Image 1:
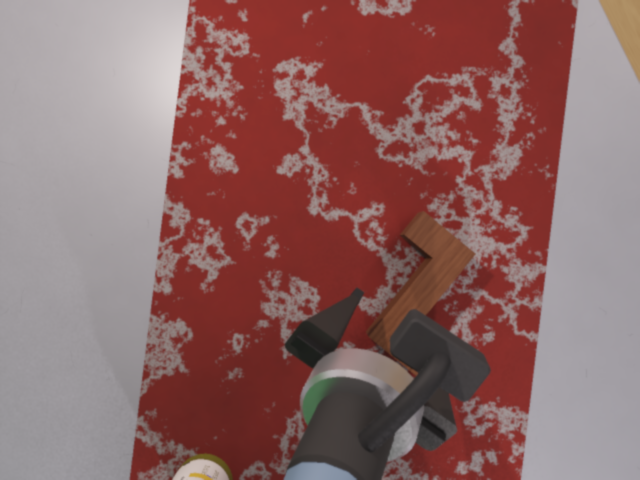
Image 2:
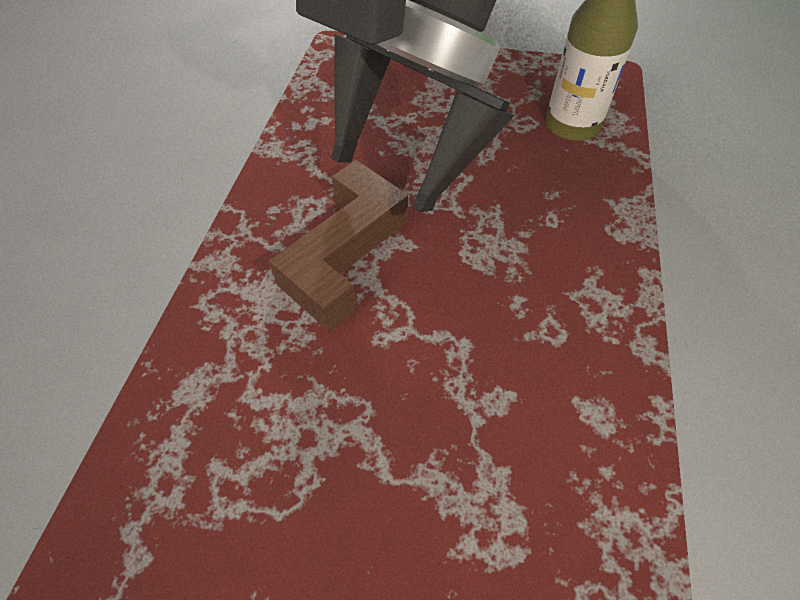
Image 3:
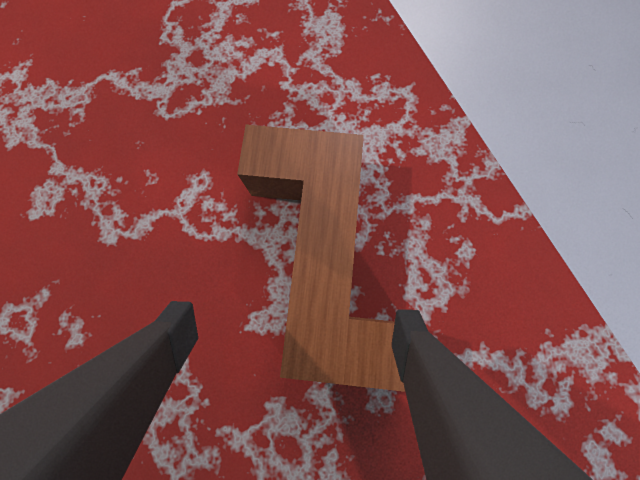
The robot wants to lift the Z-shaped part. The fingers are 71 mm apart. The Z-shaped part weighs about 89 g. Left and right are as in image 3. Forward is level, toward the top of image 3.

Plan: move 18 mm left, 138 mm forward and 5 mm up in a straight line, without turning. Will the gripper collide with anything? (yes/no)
no
